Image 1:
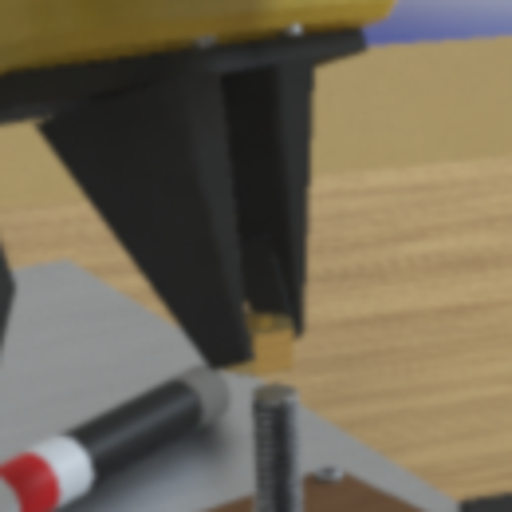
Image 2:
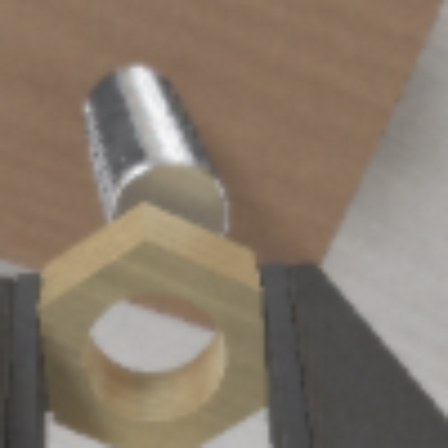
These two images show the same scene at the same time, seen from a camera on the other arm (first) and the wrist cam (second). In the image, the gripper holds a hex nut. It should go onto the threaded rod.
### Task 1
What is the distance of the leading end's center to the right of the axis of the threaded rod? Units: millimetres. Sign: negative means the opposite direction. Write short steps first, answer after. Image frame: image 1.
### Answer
Leading end at (252, 364), threaded rod at (274, 392)
Gap along the axis ≈ 4.3 mm
Pushed straight on, it lands at (252, 384)
Its miss has a component of 21.5 px to the left
Scale that way ≈ 4.99 px/mm
Offset = 21.5 / 4.99 = 4.3 mm
So: -4.3

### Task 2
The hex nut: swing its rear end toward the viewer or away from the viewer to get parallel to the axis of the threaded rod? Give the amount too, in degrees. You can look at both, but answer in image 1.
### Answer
toward, 4 degrees

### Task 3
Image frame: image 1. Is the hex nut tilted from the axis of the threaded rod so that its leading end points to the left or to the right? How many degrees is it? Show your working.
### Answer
Leading end at (252, 364)
10 mm back along its center line: (252, 315)
If it were straight, that would be at (250, 316)
The difference has a component of 2.4 px to the right
At about 5.02 px/mm, that's 2.4 / 5.02 = 0.5 mm
Its rear end leans asin(0.5 / 10) = 3° that way, so its leading end points to the left
So: left, 3 degrees

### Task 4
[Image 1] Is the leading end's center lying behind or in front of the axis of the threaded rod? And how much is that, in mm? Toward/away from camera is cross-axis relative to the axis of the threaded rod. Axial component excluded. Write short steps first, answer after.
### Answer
Image 1: leading end at (252, 364), threaded rod at (274, 392)
Image 2: leading end at (152, 312), threaded rod at (169, 217)
Let g be the gap along the axis, d the offset away from image 1's camera, and s the offset to the right in image 1
s ≈ -4.3 mm
In image 1 it looks 5.7 mm out along the axis: 0.93 g + 0.36 d = 5.7
In image 2 it looks -3.7 mm across the axis (right is positive): -0.97 d - 0.23 s = -3.7
Solving: g = 4.3 mm, d = 4.8 mm
So: behind, 4.8 mm
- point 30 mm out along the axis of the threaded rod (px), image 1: (269, 246)
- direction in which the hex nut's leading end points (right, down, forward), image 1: [-0.03, 0.97, 0.22]
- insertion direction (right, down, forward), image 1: [0.01, 0.95, 0.30]
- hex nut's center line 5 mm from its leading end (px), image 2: (153, 338)
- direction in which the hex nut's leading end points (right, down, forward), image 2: [0.04, -0.43, 0.90]
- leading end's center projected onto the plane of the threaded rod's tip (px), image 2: (146, 290)
